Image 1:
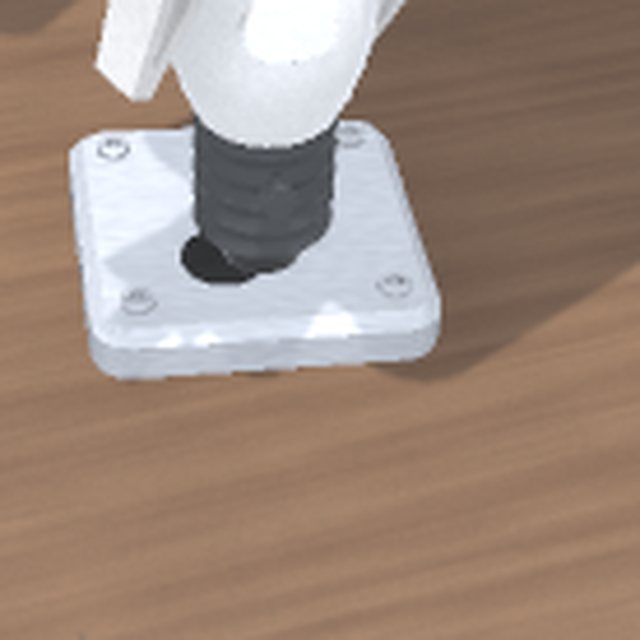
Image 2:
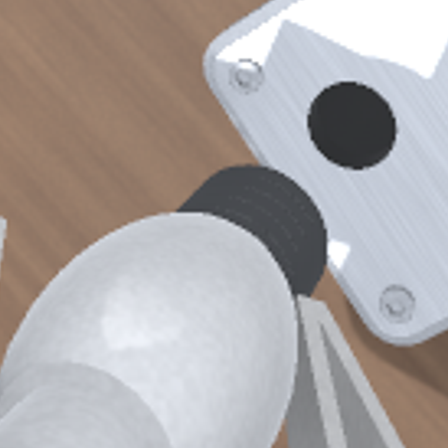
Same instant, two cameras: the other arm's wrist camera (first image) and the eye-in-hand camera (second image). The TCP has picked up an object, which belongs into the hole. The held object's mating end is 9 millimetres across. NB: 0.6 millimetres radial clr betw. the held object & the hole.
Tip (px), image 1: (261, 248)
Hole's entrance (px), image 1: (223, 257)
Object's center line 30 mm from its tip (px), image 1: (269, 25)
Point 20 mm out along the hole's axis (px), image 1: (231, 122)
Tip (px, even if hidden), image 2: (269, 219)
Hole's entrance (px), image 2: (351, 125)
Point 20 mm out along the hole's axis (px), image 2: (314, 187)
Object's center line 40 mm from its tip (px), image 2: (131, 398)
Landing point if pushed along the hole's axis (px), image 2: (291, 186)
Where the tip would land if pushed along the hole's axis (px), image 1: (256, 315)
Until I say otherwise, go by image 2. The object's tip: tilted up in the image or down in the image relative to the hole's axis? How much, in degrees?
Down, 1°
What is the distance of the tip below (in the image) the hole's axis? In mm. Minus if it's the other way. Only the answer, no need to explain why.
+7.9
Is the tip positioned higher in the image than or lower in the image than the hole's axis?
Lower
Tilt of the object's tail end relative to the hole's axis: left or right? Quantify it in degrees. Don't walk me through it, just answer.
Left, 1°
